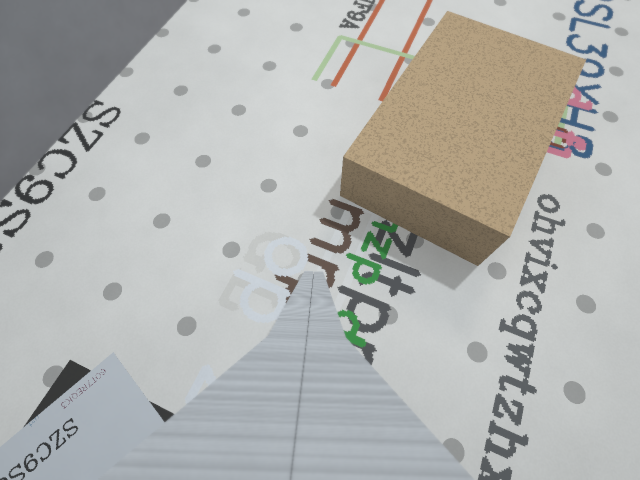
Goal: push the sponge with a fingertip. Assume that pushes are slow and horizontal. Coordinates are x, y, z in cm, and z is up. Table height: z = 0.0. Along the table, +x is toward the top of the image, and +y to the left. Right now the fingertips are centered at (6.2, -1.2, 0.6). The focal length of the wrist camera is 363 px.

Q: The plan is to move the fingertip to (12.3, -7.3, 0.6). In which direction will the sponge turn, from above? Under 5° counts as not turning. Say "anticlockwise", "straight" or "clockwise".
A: straight
